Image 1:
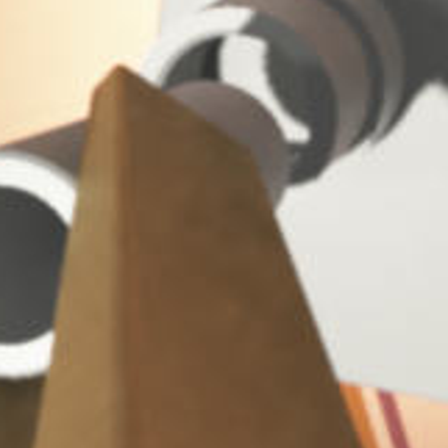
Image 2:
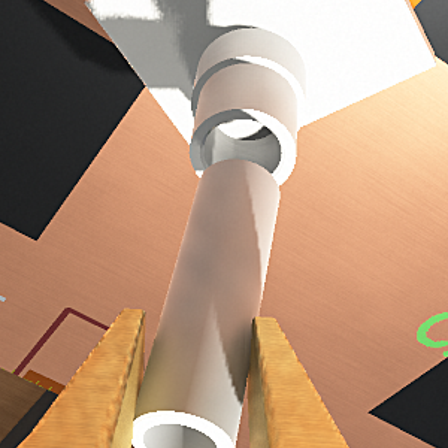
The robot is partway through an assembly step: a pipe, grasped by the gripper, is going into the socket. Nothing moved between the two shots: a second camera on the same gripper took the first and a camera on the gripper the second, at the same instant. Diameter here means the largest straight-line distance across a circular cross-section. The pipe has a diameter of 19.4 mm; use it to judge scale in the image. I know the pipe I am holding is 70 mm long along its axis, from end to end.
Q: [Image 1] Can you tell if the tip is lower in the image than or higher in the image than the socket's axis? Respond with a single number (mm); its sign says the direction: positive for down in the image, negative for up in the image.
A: 2.2

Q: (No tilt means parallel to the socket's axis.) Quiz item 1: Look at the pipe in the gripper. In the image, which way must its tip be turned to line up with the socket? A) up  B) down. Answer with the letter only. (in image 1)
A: A
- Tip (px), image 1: (209, 162)
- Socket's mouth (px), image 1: (232, 113)
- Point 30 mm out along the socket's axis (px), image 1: (165, 162)
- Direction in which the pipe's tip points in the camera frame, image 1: [0.27, -0.14, 0.95]
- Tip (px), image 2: (238, 191)
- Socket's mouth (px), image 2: (242, 154)
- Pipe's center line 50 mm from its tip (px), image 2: (200, 358)
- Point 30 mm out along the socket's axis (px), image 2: (233, 232)
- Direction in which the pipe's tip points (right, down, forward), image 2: [0.19, -0.72, 0.66]
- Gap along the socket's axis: 19.0 mm
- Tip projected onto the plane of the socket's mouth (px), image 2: (244, 144)
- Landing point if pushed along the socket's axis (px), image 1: (248, 131)
